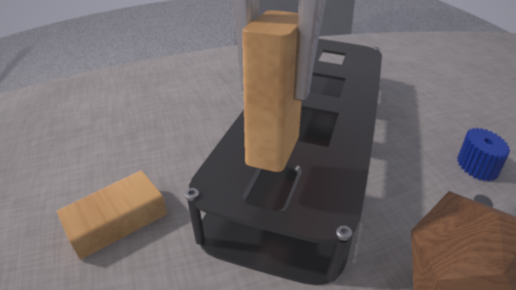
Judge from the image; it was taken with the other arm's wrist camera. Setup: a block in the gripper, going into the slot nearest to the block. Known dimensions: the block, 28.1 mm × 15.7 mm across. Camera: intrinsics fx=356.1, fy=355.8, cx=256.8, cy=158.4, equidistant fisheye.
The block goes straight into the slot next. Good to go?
Yes. It's lined up and straight, so push it straight in.

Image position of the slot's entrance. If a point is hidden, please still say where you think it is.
[273, 183]

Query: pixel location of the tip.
[273, 148]

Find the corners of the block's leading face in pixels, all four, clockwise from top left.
[266, 127], [299, 134], [281, 173], [243, 164]

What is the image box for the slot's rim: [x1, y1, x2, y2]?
[243, 160, 299, 210]

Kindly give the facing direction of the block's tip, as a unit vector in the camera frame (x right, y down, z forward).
[0.00, 0.79, 0.62]

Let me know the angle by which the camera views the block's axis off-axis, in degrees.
53°

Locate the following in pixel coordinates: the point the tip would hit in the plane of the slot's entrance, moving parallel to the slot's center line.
[272, 182]

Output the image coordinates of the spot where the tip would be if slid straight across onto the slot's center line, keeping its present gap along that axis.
[274, 148]
